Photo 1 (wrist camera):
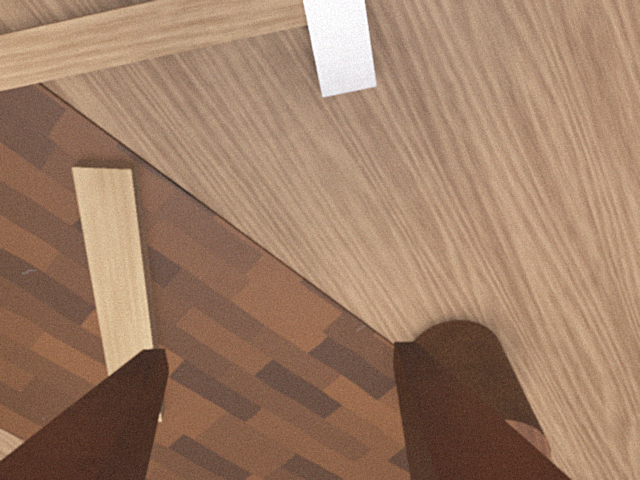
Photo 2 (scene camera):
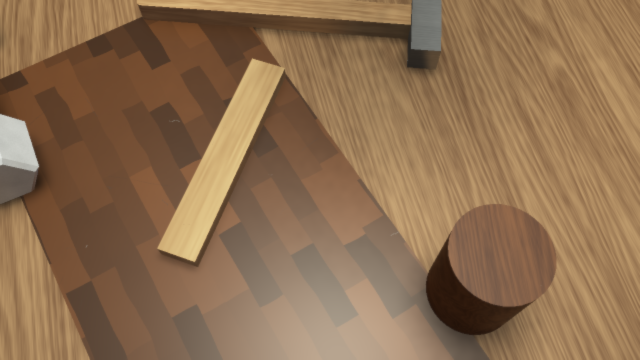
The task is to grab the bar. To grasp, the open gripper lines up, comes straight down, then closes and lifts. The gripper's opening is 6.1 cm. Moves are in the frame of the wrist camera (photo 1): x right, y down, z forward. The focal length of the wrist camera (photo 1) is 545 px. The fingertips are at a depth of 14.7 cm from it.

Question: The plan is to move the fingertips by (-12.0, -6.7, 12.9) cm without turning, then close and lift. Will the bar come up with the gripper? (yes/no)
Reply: no

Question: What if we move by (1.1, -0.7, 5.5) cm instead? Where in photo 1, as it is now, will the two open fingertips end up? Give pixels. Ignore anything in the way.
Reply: (239, 308) and (404, 303)

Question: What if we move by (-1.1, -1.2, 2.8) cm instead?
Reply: (157, 303) and (348, 298)

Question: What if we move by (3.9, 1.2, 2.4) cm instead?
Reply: (312, 381) and (506, 375)

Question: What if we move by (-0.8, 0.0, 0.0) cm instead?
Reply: (137, 358) and (363, 352)

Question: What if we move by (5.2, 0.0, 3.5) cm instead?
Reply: (353, 336) and (535, 330)

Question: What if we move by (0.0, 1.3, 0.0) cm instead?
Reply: (166, 407) and (392, 400)

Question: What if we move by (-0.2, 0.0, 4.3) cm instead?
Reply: (195, 332) and (371, 327)

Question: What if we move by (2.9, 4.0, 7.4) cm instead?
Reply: (291, 417) and (441, 412)
